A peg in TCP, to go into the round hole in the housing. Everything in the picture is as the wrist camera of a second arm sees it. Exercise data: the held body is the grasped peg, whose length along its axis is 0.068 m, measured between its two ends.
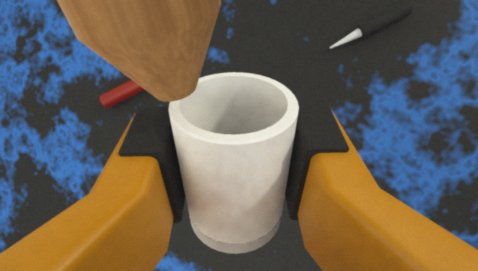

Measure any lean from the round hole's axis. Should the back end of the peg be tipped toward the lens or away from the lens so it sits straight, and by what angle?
Toward the lens, 2°

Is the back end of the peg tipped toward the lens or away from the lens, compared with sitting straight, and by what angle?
Away from the lens, 2°

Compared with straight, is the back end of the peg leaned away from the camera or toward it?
Away from the camera

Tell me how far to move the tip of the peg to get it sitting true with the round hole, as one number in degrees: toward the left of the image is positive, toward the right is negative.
9°

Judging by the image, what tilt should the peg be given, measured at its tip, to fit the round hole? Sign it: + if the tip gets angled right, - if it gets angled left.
-9°

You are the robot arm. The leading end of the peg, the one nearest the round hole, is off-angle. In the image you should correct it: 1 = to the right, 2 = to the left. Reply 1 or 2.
2

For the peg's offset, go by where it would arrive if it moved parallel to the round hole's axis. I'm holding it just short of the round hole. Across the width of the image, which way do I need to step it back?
To the right.

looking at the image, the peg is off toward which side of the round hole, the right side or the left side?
the left side

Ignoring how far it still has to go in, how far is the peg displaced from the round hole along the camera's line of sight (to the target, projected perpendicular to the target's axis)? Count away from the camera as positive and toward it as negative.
-3.2 mm

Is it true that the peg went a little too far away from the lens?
No
